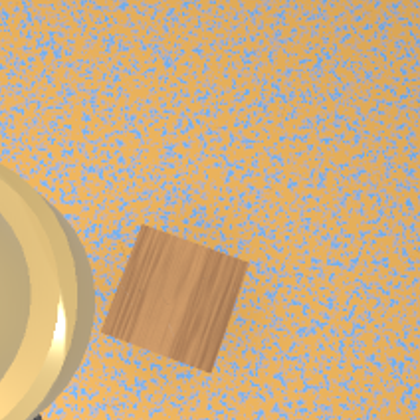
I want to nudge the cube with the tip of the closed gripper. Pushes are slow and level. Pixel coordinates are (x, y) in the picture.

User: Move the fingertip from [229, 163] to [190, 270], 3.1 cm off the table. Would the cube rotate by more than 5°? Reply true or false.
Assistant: false
